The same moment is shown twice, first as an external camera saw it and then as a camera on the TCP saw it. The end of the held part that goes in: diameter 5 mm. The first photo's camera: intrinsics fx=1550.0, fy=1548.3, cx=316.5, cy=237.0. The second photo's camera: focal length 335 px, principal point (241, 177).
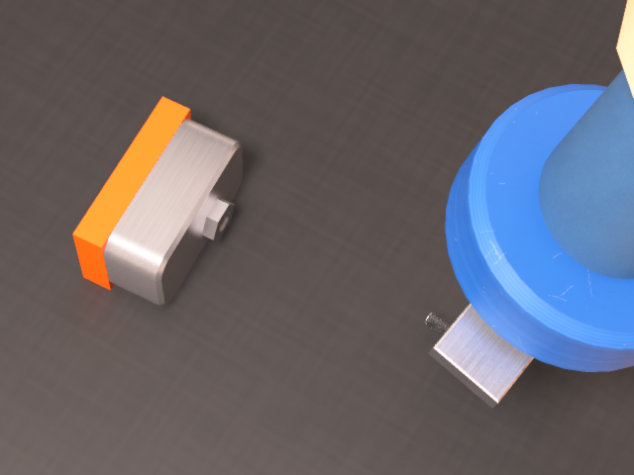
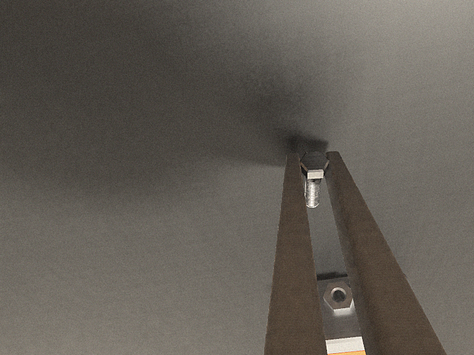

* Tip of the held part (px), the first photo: (428, 317)
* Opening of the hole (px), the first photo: (224, 222)
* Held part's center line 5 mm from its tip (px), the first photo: (440, 325)
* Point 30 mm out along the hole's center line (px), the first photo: (302, 259)
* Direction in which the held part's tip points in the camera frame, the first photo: [-0.81, -0.52, 0.28]
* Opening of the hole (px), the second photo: (338, 295)
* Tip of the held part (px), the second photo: (311, 201)
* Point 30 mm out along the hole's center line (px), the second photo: (333, 270)
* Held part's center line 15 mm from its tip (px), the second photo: (313, 175)
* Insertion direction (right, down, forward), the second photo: [0.29, 0.62, 0.73]
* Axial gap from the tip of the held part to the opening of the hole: 76 mm
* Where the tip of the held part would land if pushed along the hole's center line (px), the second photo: (332, 286)
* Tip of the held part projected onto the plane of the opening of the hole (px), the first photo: (227, 223)
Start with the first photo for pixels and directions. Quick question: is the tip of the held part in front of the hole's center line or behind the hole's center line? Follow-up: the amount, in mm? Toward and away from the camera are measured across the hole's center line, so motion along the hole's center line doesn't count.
Behind, 5 mm
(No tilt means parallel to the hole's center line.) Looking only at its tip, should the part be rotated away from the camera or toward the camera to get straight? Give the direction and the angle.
Toward the camera, 6°
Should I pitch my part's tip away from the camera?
No.
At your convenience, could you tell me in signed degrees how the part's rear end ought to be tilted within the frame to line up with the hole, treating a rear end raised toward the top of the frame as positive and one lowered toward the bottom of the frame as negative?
+7°
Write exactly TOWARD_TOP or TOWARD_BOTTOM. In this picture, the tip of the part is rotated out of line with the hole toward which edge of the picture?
TOWARD_TOP
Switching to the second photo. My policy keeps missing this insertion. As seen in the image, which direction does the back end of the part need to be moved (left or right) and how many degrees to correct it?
Left, 9 degrees
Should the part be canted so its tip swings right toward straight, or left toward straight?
Right
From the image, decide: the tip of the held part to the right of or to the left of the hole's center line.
Left
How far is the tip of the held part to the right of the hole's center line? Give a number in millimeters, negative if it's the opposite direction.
-2
